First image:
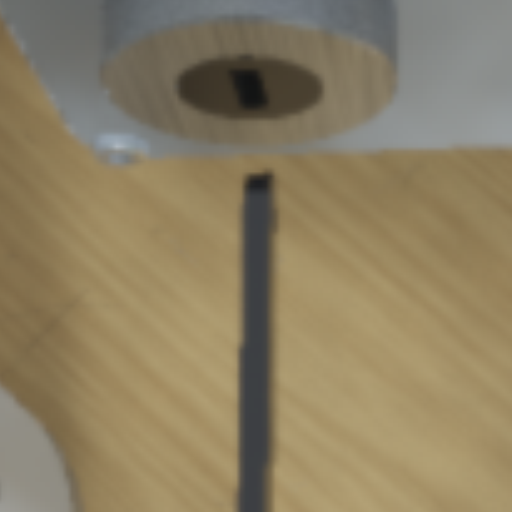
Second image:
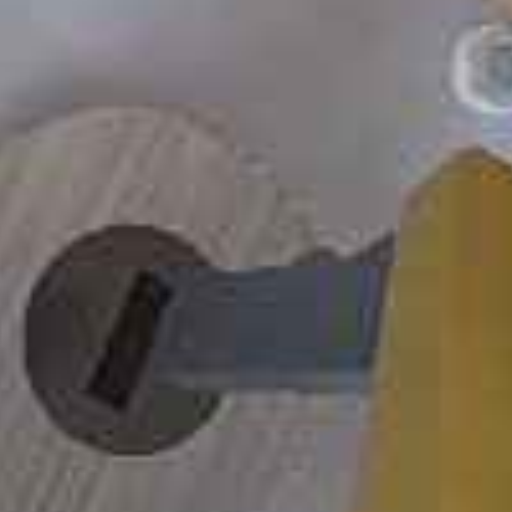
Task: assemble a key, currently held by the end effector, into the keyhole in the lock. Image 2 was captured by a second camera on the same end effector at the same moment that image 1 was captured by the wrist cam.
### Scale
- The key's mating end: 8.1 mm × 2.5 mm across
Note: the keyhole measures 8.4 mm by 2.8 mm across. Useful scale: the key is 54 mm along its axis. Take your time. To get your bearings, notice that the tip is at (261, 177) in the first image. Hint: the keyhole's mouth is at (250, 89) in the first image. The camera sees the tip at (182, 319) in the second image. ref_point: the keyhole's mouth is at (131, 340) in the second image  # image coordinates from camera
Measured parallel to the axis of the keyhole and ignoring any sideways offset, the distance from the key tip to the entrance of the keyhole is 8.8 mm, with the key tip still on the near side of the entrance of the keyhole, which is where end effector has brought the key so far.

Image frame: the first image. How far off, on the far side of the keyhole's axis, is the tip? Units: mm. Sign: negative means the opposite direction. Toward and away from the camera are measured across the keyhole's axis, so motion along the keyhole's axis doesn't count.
0.5
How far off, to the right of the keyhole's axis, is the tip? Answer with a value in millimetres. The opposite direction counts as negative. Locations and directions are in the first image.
1.2
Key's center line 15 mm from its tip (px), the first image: (259, 333)
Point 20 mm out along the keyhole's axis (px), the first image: (246, 290)
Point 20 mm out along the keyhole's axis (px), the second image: (281, 335)
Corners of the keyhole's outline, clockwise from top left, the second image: (140, 267), (178, 287), (123, 413), (84, 393)
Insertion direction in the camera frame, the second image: [-0.53, 0.04, 0.85]
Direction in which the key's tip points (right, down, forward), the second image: [-0.53, 0.04, 0.85]
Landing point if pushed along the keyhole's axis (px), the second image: (120, 322)
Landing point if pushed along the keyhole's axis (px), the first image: (262, 91)
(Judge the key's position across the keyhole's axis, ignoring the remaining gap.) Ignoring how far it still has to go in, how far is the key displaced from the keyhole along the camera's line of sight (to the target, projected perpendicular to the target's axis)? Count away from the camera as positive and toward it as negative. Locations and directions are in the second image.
-0.7 mm
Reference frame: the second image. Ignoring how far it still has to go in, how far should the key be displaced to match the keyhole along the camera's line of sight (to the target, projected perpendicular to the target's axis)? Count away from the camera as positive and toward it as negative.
+0.7 mm
